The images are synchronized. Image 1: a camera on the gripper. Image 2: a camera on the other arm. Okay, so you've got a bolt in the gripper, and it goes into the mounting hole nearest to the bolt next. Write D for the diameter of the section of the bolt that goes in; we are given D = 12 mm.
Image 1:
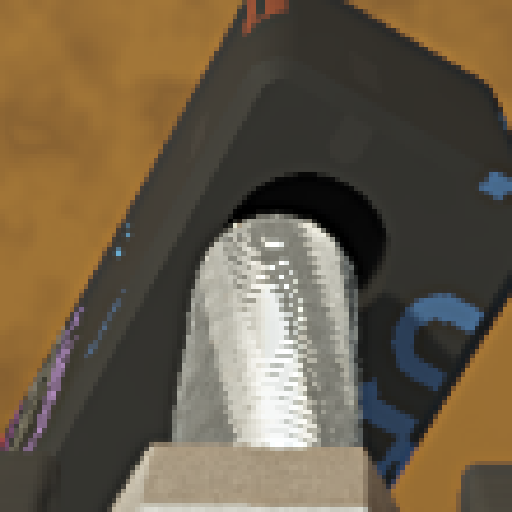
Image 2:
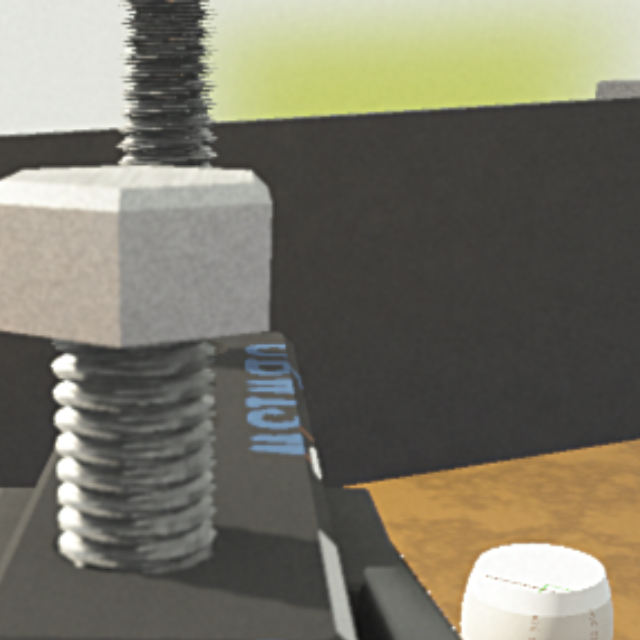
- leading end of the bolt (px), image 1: (275, 289)
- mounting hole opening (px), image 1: (304, 256)
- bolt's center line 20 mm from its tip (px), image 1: (270, 379)
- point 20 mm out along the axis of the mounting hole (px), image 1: (307, 329)
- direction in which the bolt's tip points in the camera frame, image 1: [0.03, -0.40, 0.92]
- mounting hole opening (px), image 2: (177, 348)
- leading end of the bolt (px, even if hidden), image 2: (167, 318)
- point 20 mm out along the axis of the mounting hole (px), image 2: (177, 187)
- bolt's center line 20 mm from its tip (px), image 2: (167, 151)
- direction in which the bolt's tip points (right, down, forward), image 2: [0.00, 0.92, 0.40]
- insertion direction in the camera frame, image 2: [0.00, 0.93, 0.36]
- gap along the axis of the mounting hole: 4 mm
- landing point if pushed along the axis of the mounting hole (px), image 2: (167, 351)
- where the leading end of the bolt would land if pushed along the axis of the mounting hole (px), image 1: (276, 275)
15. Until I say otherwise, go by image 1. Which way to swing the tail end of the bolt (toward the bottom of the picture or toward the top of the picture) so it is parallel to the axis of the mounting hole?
up
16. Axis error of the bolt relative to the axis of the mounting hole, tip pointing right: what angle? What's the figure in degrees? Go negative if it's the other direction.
+1
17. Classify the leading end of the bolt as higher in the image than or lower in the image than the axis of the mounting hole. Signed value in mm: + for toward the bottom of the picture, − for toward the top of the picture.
+1
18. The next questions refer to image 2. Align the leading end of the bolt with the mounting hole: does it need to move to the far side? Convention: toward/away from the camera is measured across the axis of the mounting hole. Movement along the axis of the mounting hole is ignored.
yes
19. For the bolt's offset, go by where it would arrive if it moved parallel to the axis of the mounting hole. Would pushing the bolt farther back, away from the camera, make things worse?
No
